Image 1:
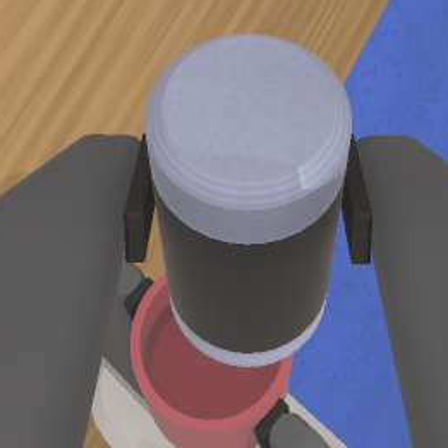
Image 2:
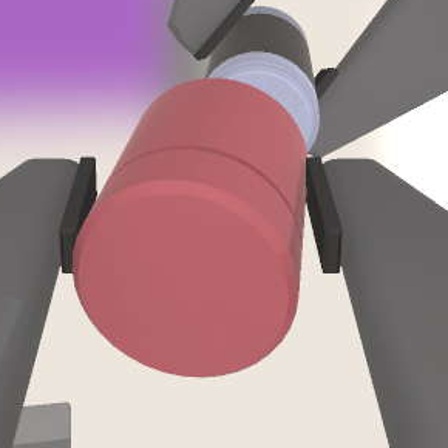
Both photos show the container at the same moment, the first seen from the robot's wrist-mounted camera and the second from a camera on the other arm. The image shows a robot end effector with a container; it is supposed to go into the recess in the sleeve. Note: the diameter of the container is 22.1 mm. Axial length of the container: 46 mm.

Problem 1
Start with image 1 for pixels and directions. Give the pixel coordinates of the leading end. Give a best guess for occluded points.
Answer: [247, 289]

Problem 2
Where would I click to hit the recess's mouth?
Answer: [212, 338]

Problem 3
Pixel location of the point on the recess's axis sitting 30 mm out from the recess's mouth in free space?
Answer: [205, 278]

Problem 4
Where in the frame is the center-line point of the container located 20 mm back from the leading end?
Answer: [247, 221]

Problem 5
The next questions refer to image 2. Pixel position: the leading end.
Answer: [257, 122]

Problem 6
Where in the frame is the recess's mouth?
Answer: [219, 159]

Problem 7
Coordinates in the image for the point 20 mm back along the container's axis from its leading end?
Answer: [259, 85]

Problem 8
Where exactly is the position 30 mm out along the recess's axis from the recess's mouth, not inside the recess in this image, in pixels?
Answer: [242, 80]

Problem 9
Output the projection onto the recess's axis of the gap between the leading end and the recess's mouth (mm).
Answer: 22 mm

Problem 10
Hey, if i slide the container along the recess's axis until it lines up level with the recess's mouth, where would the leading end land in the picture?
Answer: [242, 188]

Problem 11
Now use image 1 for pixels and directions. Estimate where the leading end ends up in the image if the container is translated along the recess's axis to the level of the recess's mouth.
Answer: [247, 332]

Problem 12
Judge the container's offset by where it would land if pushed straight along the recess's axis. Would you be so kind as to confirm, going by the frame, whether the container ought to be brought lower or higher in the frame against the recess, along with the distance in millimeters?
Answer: Lower, 1 mm

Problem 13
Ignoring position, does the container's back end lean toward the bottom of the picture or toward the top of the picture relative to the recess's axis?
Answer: Up

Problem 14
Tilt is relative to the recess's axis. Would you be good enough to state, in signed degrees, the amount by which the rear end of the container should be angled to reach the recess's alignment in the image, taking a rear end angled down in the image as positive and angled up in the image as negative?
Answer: +6.7°

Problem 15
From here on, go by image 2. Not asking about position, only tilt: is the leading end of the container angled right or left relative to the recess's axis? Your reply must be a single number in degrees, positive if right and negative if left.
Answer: +3.4

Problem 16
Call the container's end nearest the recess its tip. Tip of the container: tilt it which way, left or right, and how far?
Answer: 3.4° to the left

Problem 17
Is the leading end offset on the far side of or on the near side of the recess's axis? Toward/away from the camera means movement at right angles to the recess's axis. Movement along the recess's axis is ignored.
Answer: Far side

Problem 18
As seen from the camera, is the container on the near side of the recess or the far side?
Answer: far
